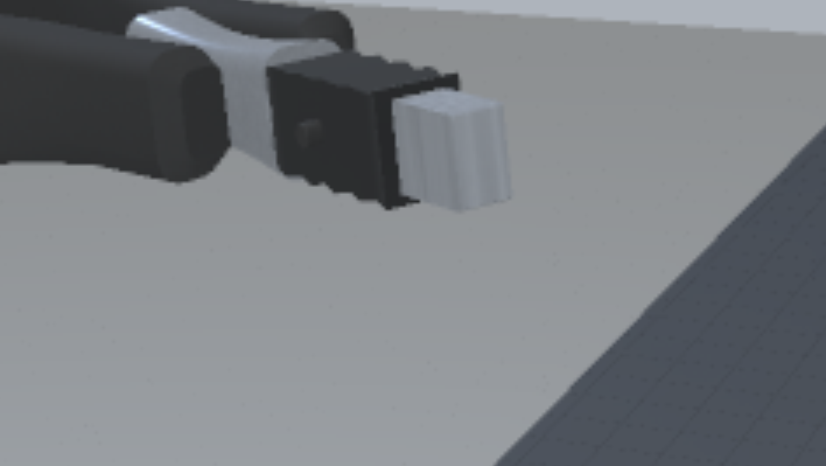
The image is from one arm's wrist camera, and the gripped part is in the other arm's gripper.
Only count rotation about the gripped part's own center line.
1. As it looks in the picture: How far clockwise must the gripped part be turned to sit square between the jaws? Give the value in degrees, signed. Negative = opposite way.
0

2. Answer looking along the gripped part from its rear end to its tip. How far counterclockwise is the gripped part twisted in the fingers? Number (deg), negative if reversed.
0
